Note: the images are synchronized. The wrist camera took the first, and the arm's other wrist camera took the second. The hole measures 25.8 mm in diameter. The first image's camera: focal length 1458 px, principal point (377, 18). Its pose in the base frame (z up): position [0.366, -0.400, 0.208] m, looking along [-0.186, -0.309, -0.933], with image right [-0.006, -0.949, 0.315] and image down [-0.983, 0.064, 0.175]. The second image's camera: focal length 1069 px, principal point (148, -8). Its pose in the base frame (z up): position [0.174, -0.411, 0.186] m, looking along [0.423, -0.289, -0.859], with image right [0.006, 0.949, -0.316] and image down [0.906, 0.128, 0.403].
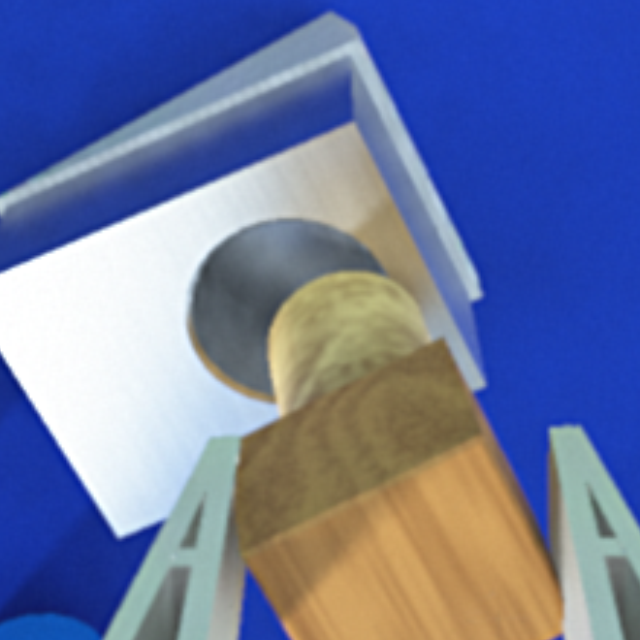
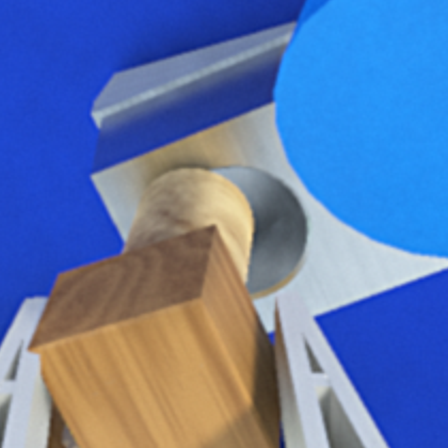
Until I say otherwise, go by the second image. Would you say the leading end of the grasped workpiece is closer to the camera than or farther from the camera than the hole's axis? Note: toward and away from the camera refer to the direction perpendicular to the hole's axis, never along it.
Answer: closer
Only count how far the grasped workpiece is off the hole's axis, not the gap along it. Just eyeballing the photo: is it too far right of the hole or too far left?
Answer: It's too far left.
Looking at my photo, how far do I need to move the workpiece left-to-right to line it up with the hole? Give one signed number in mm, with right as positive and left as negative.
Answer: +7.1 mm
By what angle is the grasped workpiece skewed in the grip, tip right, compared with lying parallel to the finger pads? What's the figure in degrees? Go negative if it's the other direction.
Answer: +9.2
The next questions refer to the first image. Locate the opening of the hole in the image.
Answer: (290, 313)
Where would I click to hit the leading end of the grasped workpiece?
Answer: (347, 342)
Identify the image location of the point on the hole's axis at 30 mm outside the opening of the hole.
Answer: (284, 452)
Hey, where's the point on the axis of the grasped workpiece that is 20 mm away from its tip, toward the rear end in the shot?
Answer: (371, 430)
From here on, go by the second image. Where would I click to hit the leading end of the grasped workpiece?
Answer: (194, 220)
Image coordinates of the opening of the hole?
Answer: (235, 235)
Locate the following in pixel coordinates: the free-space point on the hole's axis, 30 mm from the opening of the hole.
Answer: (244, 337)
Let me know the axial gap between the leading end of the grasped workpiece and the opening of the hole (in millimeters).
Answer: 1.4
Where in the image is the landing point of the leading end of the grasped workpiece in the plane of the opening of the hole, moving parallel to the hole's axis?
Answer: (194, 216)
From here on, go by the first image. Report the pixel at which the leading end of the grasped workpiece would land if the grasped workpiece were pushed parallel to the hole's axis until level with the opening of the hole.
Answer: (347, 337)
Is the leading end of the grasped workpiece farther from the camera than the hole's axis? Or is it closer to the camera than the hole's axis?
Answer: farther
